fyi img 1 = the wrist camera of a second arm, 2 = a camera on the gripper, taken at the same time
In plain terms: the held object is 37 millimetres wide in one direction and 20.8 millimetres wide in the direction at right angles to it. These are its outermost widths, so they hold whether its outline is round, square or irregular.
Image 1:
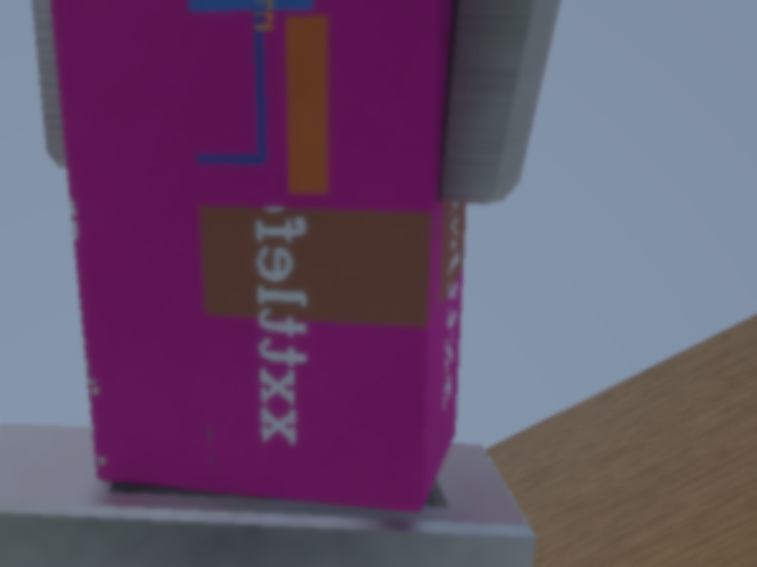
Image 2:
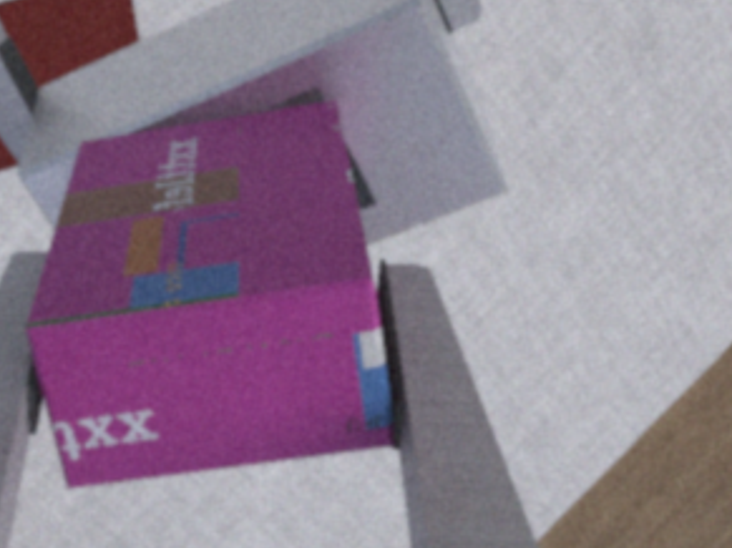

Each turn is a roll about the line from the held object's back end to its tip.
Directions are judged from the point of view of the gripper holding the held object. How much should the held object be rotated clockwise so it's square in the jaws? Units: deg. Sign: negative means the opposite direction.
+12

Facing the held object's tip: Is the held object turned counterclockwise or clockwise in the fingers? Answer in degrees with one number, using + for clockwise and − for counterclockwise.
+12
